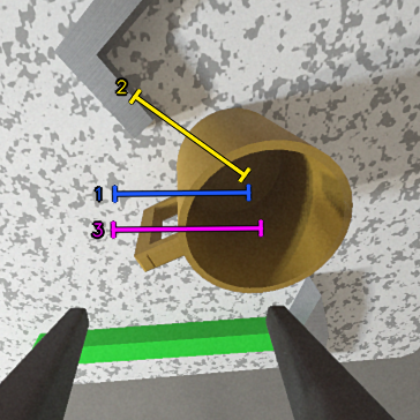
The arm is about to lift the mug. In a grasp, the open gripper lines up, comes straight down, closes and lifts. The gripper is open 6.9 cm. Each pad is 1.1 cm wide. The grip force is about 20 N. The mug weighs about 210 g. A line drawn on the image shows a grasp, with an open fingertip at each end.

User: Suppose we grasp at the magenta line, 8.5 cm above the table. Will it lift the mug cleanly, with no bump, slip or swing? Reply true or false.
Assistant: true
